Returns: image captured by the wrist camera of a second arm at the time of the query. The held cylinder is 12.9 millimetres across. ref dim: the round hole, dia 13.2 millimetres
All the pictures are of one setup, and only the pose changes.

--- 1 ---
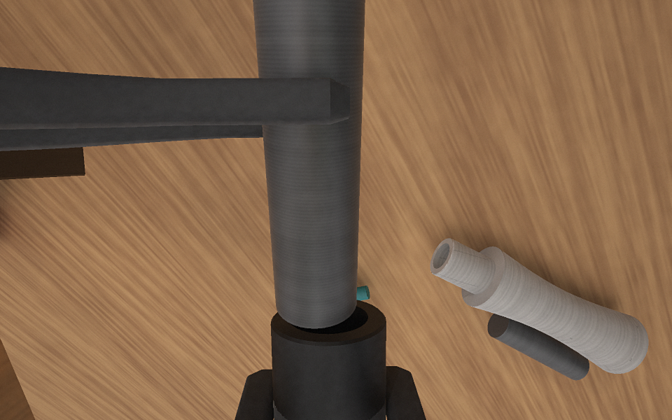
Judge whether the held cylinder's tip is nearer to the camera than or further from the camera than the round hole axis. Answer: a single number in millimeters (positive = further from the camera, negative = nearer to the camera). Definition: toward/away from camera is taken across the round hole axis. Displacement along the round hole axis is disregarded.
-2
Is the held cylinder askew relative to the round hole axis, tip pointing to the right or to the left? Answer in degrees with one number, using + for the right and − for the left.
0
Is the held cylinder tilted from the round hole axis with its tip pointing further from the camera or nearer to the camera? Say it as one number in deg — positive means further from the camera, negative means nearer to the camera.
17
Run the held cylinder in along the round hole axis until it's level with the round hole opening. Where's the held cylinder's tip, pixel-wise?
(316, 322)
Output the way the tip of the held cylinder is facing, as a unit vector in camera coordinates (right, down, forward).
[0.00, 0.92, 0.40]
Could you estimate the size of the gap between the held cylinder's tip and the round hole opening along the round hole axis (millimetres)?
4 mm

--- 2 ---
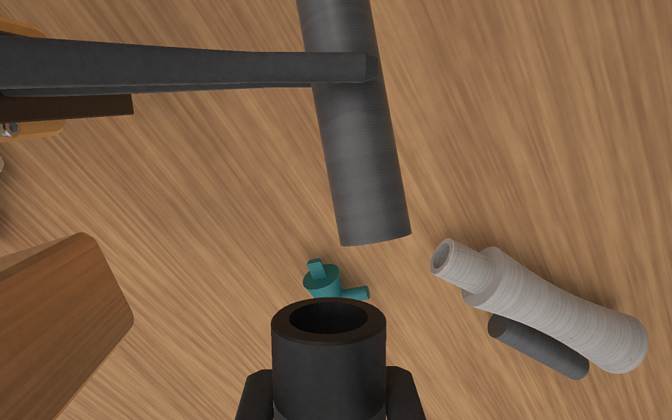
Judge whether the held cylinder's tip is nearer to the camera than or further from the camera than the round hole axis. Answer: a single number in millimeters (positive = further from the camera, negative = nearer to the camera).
6
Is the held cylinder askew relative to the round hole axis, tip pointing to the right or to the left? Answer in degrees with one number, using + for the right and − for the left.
10
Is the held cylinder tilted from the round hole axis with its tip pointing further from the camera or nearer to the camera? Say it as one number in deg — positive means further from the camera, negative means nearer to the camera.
-6
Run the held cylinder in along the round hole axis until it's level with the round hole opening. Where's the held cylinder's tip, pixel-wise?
(375, 302)
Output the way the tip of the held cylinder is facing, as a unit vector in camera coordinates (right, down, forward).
[0.18, 0.98, 0.01]
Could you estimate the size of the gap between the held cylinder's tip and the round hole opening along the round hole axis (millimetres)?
12 mm

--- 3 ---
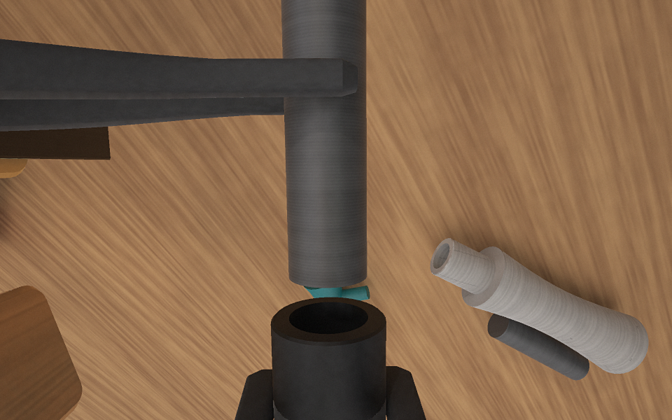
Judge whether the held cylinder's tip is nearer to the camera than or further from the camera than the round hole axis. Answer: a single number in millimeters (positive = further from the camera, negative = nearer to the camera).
0
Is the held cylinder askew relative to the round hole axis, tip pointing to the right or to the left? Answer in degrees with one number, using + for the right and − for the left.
0
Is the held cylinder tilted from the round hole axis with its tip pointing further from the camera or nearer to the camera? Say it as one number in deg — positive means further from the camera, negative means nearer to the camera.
0
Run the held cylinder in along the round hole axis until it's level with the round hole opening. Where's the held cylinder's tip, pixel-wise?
(328, 316)
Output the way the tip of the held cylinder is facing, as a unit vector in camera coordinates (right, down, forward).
[0.01, 0.99, 0.12]
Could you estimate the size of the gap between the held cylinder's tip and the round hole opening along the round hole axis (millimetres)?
7 mm

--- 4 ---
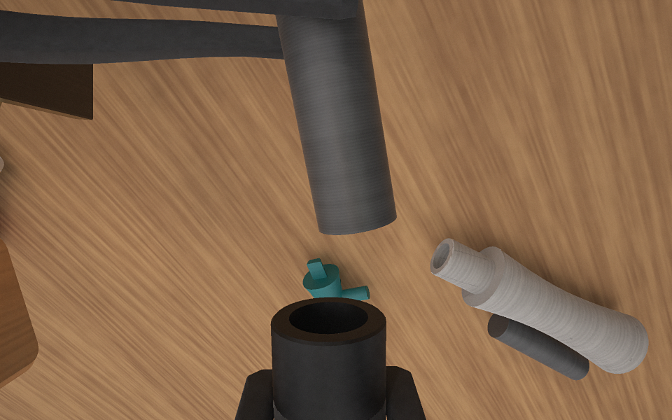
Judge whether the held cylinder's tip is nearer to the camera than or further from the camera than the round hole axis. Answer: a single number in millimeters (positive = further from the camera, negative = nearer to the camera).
0
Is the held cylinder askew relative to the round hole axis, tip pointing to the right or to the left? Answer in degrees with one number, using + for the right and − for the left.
10
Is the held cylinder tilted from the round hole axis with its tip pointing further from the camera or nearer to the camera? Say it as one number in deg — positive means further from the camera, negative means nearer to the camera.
5
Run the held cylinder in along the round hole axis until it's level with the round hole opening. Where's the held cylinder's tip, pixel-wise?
(358, 315)
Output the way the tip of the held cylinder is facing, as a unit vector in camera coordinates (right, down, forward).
[0.18, 0.96, 0.20]
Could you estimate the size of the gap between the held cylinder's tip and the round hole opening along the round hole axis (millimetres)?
16 mm

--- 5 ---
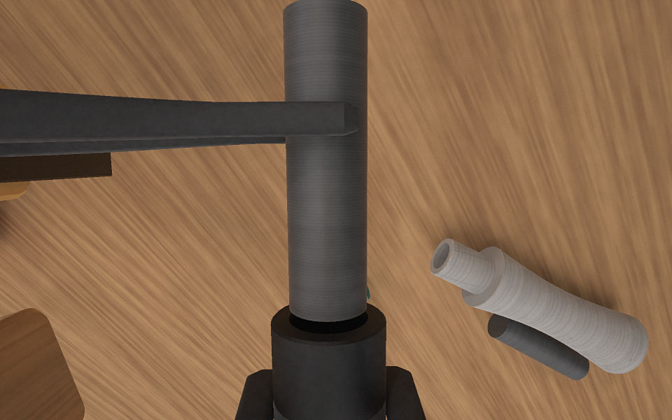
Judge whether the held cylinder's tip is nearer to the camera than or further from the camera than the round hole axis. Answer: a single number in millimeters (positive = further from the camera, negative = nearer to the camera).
0
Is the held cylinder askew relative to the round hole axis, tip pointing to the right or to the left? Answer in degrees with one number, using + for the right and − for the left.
0
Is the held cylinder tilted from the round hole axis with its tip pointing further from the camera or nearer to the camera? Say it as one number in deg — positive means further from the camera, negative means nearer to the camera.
0
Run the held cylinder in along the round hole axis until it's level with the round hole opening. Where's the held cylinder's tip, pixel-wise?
(328, 316)
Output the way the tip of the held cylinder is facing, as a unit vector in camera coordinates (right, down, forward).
[0.01, 0.99, 0.12]
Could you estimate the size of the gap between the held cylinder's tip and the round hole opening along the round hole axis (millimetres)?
2 mm

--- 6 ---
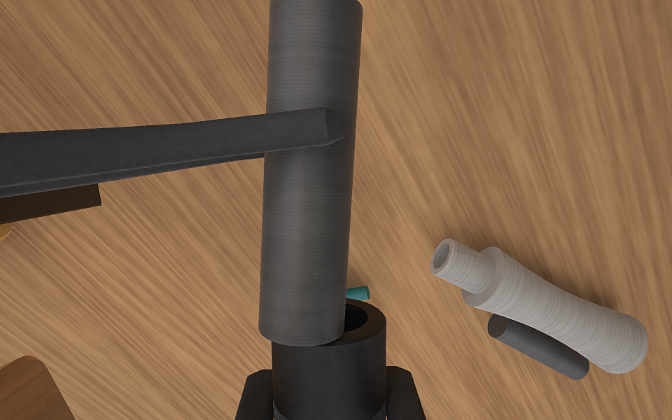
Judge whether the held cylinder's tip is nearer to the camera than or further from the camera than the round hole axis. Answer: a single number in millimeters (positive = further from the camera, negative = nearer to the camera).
-6
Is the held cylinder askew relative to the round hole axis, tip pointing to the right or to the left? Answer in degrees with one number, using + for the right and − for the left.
-4
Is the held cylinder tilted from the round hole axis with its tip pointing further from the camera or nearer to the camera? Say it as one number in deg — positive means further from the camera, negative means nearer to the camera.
-1
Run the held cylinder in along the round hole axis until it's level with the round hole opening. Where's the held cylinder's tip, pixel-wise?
(301, 332)
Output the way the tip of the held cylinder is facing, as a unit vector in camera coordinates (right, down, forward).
[-0.05, 0.99, 0.10]
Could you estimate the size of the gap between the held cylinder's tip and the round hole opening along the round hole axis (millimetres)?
1 mm

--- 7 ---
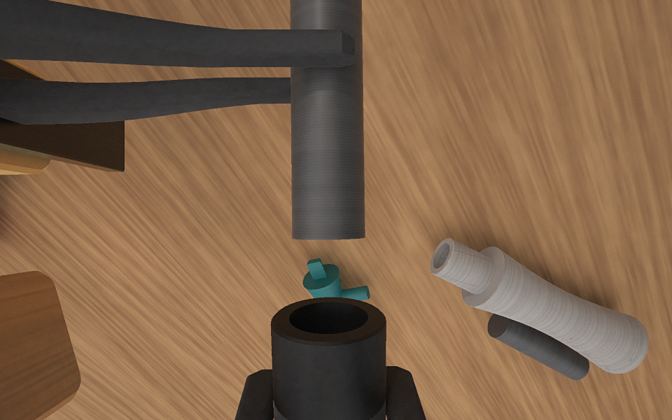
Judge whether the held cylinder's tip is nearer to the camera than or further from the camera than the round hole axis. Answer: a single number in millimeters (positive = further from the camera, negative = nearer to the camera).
5
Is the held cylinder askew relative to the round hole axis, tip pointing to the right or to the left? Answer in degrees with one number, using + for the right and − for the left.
0
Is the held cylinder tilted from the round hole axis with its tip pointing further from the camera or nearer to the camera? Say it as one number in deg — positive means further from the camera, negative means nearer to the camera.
-8
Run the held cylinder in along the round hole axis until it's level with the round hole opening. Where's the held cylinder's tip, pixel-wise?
(329, 305)
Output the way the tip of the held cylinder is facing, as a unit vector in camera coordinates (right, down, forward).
[0.01, 1.00, -0.03]
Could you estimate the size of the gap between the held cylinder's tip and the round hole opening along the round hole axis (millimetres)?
12 mm
